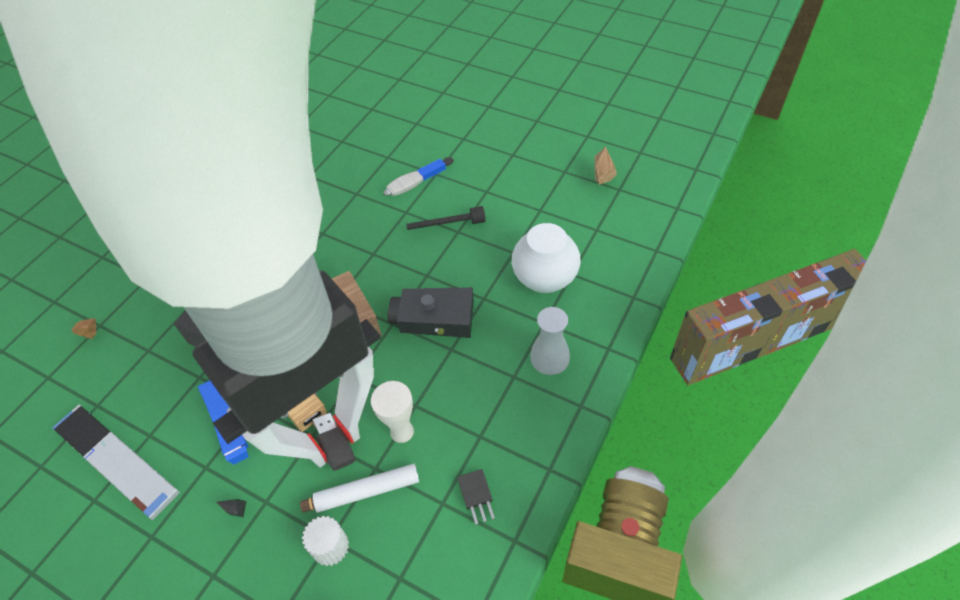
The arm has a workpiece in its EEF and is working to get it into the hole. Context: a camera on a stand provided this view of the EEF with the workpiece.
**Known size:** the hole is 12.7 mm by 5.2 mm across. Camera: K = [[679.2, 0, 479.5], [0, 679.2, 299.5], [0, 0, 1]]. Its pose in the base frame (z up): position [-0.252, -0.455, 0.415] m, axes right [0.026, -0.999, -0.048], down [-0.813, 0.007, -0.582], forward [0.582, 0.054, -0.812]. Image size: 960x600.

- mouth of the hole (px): (312, 418)
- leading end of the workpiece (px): (321, 417)
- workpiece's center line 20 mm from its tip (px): (333, 443)
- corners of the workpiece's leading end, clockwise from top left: (312, 419), (330, 412), (329, 416), (312, 422)
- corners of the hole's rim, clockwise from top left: (303, 422), (319, 410), (321, 414), (305, 426)
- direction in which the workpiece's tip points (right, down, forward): [-0.50, -0.73, 0.46]
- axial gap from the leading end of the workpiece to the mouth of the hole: 3 mm
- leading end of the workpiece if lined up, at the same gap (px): (315, 421)
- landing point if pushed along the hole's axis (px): (318, 414)

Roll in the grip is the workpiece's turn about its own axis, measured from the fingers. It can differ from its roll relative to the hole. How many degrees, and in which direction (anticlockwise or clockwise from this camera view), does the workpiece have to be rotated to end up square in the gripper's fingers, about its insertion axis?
15°, anticlockwise

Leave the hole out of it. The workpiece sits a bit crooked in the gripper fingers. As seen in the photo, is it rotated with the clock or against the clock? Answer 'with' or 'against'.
with

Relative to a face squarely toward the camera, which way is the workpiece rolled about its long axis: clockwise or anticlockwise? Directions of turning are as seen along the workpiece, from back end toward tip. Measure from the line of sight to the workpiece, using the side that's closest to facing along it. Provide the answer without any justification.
clockwise

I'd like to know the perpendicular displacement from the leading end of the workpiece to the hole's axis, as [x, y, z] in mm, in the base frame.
[-3.2, 3.4, 0.4]

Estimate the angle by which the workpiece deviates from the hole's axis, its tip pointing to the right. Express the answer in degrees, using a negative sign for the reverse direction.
12

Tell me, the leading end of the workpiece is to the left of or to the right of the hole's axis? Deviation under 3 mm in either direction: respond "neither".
right

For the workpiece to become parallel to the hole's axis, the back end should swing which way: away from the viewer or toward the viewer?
toward

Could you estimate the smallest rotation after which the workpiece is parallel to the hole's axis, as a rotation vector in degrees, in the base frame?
[-3, 3, 12]

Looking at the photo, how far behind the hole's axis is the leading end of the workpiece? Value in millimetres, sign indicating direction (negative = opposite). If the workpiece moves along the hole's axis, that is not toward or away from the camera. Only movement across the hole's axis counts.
1

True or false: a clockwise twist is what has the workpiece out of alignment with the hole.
True

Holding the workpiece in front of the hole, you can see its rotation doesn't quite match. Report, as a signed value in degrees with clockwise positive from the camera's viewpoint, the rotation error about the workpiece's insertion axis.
+16 degrees
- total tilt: 12°
